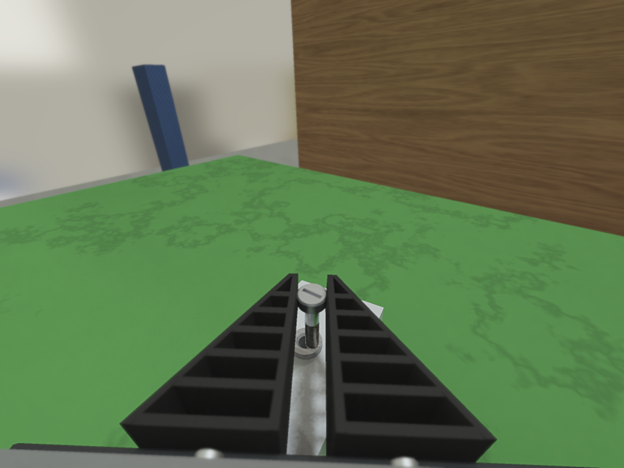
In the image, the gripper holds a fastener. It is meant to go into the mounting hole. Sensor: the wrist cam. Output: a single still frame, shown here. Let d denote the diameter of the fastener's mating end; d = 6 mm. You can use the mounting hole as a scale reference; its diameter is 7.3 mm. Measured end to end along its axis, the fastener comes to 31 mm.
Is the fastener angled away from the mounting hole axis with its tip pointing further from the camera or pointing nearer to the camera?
Further
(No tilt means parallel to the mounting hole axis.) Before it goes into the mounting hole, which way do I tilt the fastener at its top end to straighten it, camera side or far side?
Far side
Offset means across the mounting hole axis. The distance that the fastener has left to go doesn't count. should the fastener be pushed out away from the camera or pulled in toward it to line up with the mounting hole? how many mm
pushed out away from the camera, 9.3 mm
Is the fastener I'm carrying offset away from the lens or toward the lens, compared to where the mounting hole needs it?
It's offset toward the lens.
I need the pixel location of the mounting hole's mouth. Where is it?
(305, 340)
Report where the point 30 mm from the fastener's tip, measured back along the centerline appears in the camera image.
(311, 294)
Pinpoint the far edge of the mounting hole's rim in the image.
(305, 334)
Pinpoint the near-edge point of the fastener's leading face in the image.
(312, 349)
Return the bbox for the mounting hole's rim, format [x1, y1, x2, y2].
[298, 334, 313, 346]
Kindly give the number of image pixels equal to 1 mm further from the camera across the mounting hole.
1.7
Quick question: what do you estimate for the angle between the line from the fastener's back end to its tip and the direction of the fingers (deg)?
89 degrees
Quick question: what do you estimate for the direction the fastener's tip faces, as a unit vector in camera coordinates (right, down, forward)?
[0.00, 0.82, 0.57]
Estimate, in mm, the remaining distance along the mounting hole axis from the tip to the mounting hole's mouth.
9.0 mm
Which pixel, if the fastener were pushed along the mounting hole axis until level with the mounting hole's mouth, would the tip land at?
(312, 357)
